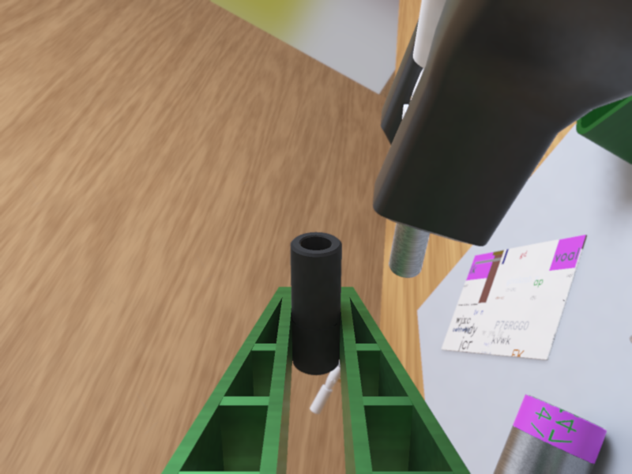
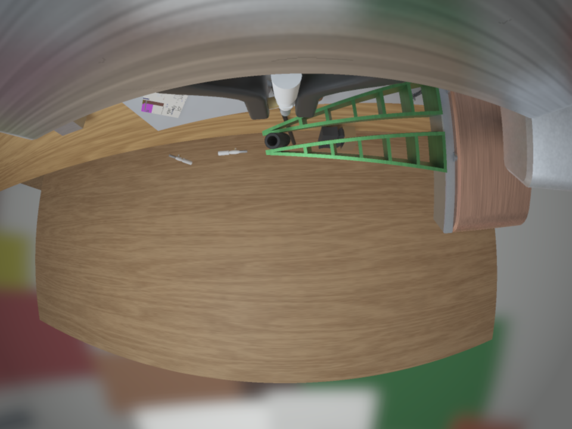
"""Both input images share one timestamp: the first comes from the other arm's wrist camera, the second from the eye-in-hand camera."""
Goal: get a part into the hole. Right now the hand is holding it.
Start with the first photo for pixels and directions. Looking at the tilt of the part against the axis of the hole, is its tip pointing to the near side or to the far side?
Far side

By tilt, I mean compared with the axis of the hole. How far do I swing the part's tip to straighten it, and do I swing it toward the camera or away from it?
14°, toward the camera

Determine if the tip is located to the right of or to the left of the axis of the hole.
Right

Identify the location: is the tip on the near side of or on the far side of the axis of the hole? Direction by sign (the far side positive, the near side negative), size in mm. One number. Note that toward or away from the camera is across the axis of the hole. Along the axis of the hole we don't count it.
-8.3

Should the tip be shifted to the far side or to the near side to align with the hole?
Far side

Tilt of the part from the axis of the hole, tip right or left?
Left

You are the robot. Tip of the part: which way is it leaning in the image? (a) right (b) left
b
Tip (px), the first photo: (404, 266)
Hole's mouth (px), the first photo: (316, 242)
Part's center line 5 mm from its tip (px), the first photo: (410, 241)
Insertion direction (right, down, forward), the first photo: [0.00, 0.89, 0.45]
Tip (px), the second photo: (285, 111)
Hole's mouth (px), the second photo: (272, 140)
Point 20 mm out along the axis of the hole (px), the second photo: (258, 142)
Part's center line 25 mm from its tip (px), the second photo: (285, 98)
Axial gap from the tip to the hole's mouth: 0.7 mm
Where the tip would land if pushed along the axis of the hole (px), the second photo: (285, 111)
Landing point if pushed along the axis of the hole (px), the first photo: (404, 271)

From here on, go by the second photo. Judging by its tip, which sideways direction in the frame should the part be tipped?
Right

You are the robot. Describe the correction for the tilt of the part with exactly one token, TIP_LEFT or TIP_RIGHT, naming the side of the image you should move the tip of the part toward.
TIP_RIGHT
